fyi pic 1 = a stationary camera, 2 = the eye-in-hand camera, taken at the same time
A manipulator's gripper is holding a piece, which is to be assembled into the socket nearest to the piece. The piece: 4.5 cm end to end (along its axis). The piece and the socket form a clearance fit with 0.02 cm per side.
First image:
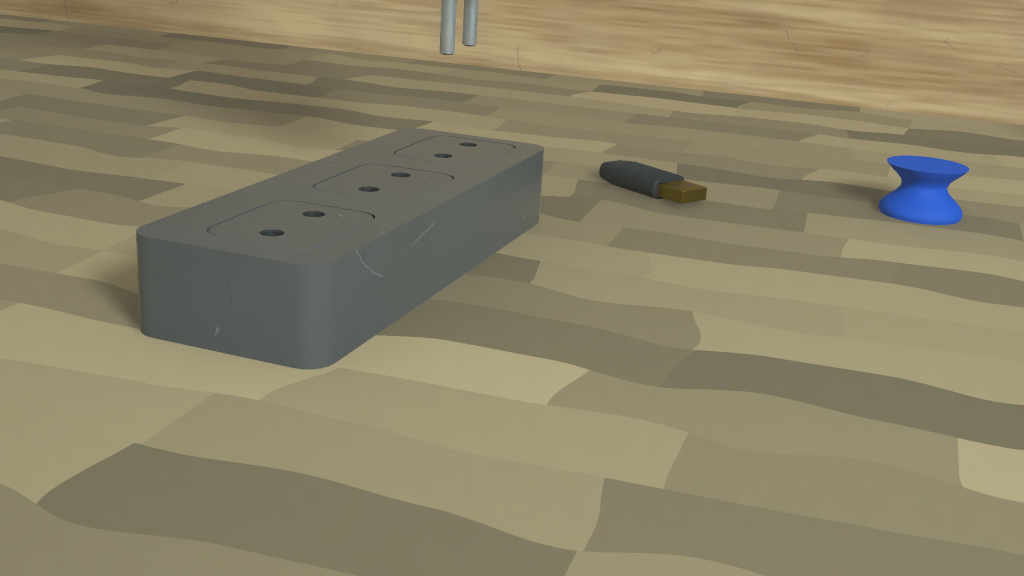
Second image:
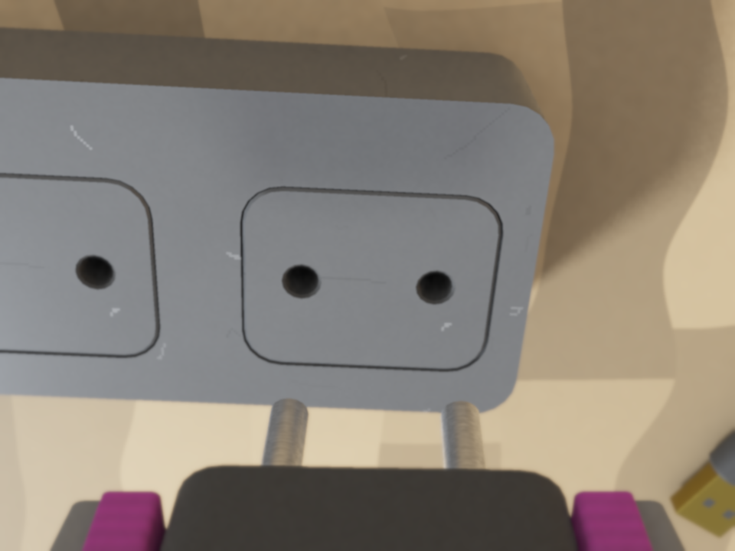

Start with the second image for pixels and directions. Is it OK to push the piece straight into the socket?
Not yet. Twist the piece 3 degrees clockwise, as seen from its rear end. Move the piece 0.6 mm left and 0.9 mm to the far side. Then guide it straight in.
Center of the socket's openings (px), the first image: (455, 150)
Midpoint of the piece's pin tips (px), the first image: (458, 49)
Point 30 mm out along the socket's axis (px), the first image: (460, 50)
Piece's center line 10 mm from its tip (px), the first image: (459, 15)
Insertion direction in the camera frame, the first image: [-0.06, 0.95, 0.32]
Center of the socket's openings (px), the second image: (368, 284)
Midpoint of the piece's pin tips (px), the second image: (374, 412)
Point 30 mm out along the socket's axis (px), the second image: (369, 417)
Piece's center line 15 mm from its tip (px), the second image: (371, 509)
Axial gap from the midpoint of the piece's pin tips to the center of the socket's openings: 30.2 mm
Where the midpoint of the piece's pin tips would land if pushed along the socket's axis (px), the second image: (373, 279)
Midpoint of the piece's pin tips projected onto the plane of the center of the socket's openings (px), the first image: (453, 149)
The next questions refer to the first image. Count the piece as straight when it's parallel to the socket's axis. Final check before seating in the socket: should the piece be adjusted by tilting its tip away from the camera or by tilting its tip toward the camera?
It should be adjusted by tilting its tip 2° toward the camera.
